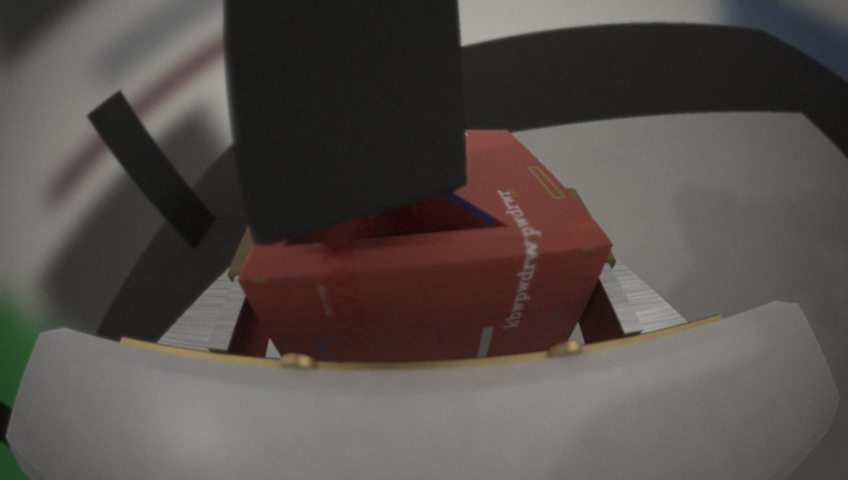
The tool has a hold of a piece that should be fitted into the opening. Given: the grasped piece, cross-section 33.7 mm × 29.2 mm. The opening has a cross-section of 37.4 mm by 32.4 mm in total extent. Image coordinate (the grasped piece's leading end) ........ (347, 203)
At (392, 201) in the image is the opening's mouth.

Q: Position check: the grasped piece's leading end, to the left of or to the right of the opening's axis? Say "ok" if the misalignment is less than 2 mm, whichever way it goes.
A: Left
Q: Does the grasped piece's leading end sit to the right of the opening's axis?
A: No
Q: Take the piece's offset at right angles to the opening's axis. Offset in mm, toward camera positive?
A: 6.4 mm
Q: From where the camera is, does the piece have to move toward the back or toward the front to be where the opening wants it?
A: back
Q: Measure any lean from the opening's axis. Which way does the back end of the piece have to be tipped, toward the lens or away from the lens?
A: Toward the lens
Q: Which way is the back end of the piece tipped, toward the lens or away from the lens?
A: Away from the lens
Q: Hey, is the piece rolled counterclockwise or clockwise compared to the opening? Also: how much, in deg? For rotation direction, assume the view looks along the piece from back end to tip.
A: 32.1 degrees counterclockwise
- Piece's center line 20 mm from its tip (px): (334, 76)
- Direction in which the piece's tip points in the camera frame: [0.06, 0.92, 0.39]
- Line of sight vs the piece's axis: 75.1 degrees
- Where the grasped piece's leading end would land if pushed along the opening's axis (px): (351, 226)
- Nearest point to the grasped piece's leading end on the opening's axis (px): (390, 179)
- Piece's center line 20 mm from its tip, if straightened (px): (330, 77)
